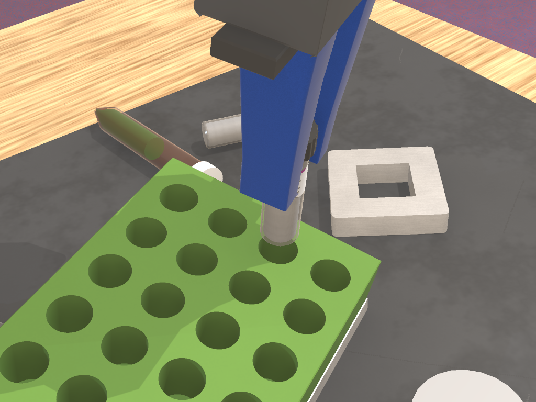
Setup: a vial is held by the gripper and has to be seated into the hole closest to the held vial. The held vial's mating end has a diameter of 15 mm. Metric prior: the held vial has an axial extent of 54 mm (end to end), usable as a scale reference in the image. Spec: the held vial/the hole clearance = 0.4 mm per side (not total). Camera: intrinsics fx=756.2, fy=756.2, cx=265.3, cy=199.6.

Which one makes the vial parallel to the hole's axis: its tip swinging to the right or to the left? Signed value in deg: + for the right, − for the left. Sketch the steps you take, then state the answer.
Tip at [279, 232]
10 mm back along its center line: [281, 215]
If it were straight, that would be at [283, 214]
The difference has a component of 2.3 px to the left
At about 2.66 px/mm, that's 2.3 / 2.66 = 0.9 mm
Its back end leans asin(0.9 / 10) = 5° that way, so its tip points to the right
Answer: -5
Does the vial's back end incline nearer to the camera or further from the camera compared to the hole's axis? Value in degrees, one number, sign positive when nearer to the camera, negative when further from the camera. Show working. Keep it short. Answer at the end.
If it were straight, the vial would be seen about 43° from end-on
It's seen about 40° from end-on
Its back end leans 43 - 40 = 3° nearer to the camera, so its tip points further from the camera
Answer: 3
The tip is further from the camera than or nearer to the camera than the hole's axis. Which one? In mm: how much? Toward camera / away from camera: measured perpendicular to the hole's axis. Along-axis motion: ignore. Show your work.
Tip at [279, 232], hole at [278, 248]
Gap along the axis ≈ 7.3 mm
Pushed straight in, it lands at [276, 244]
Its miss has a component of 3.1 px further from the camera
Scale that way ≈ 1.91 px/mm
Offset = 3.1 / 1.91 = 1.6 mm
Answer: 1.6 mm further
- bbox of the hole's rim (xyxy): [258, 233, 297, 264]
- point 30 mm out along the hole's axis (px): [291, 194]
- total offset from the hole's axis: 1.9 mm
